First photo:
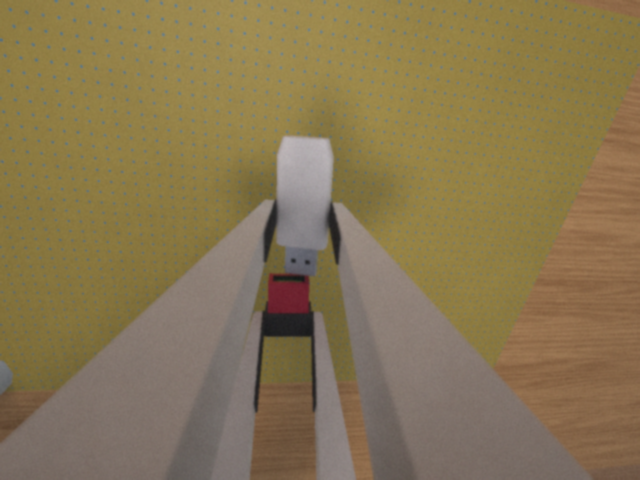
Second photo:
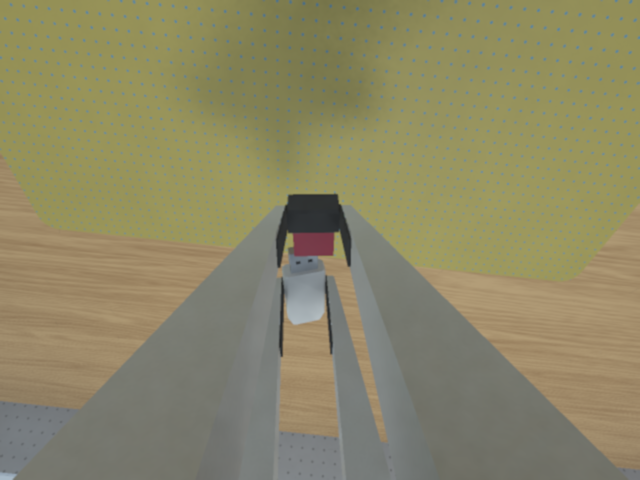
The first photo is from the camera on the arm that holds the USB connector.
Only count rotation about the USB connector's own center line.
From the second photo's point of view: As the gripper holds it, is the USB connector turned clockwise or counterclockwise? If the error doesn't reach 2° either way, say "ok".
counterclockwise
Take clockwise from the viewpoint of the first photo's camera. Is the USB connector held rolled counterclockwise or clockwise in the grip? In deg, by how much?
11° clockwise
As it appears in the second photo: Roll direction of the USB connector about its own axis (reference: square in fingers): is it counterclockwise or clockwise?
counterclockwise
